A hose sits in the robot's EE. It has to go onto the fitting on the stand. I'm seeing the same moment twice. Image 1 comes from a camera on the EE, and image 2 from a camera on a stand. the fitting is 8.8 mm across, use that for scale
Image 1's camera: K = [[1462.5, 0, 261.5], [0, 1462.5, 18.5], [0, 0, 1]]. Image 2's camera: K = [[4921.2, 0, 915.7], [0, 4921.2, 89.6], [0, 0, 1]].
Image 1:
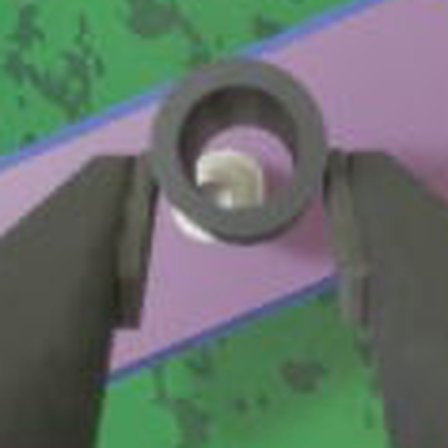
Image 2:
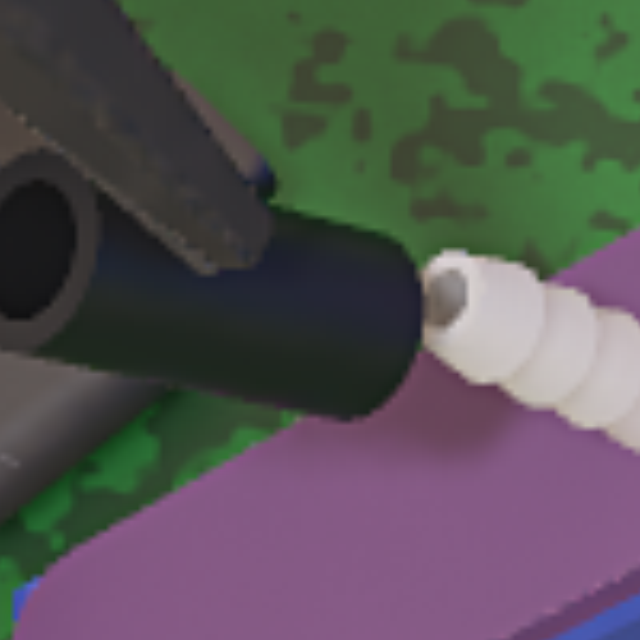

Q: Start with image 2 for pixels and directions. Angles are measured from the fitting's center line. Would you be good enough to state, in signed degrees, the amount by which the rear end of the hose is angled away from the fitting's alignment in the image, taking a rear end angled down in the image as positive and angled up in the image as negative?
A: +7.4°

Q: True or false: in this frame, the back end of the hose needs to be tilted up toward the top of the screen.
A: True

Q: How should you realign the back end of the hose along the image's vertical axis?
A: Tilt it up

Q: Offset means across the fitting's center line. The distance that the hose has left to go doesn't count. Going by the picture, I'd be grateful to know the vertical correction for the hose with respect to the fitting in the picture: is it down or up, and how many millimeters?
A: Up, 4 mm

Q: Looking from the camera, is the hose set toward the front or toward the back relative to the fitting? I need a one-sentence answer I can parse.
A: It is set toward the back.

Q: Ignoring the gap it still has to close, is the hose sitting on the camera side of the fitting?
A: No

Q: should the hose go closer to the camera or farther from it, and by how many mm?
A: closer to the camera, 2 mm
